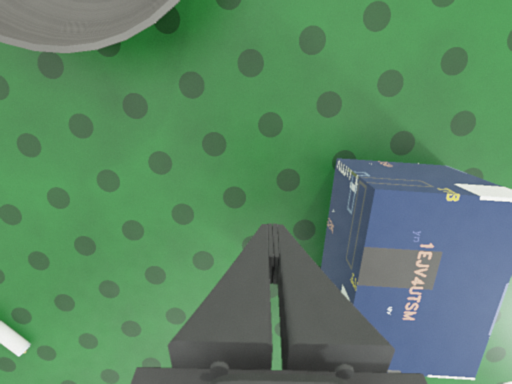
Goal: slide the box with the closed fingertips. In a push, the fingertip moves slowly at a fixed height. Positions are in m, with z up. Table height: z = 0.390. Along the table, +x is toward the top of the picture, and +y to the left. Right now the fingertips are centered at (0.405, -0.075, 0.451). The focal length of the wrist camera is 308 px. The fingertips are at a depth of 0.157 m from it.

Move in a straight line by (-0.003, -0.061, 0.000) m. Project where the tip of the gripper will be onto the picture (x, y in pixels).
(391, 242)

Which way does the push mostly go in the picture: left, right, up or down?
right

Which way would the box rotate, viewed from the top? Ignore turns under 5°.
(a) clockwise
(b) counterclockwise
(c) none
a

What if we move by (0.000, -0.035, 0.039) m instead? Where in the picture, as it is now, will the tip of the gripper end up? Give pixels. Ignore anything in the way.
(365, 281)

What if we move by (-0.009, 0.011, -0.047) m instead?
(252, 218)
